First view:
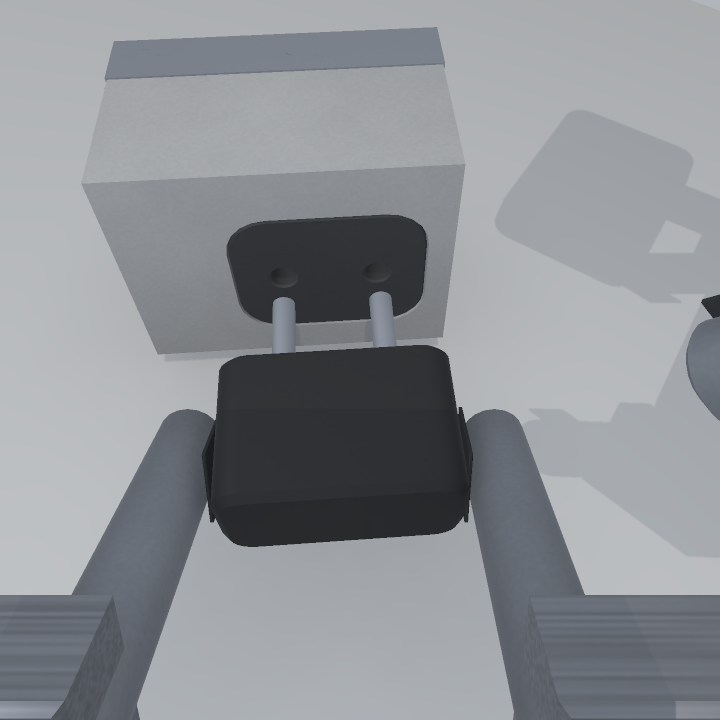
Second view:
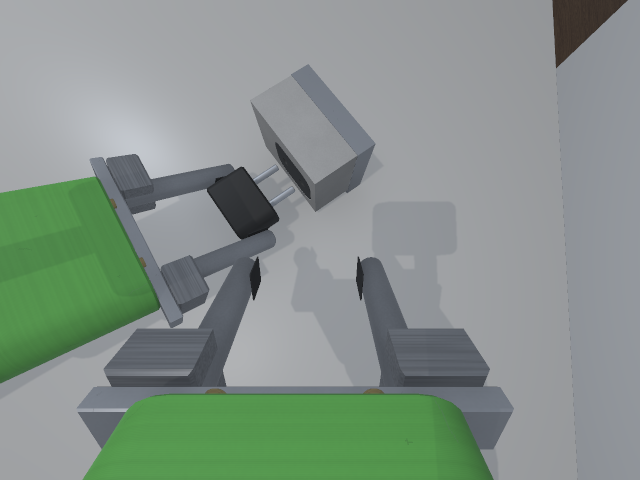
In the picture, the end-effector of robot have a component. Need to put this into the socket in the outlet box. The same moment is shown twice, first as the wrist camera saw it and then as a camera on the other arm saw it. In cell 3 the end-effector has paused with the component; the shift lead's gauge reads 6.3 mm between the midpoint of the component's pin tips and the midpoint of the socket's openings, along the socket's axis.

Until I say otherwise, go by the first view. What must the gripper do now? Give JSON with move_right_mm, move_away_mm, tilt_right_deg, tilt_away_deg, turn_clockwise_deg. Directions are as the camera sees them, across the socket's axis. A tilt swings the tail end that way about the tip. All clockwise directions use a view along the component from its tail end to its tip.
{"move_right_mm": -0.1, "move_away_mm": -0.1, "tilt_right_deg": 0, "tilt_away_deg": 0, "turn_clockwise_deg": 0}
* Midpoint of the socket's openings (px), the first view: (330, 275)
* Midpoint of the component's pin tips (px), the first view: (332, 299)
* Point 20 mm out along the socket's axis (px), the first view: (334, 355)
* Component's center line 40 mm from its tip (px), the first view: (341, 486)
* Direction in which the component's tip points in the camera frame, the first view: [-0.07, -0.82, 0.56]
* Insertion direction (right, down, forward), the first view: [-0.07, -0.82, 0.57]
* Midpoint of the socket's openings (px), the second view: (293, 172)
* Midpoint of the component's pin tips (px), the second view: (285, 177)
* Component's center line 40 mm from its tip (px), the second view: (234, 211)
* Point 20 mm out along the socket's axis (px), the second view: (268, 188)
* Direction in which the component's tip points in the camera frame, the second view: [0.81, -0.58, 0.13]
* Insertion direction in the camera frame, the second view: [0.81, -0.57, 0.13]
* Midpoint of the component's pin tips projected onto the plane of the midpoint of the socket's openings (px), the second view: (293, 172)
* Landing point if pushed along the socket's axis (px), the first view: (330, 275)
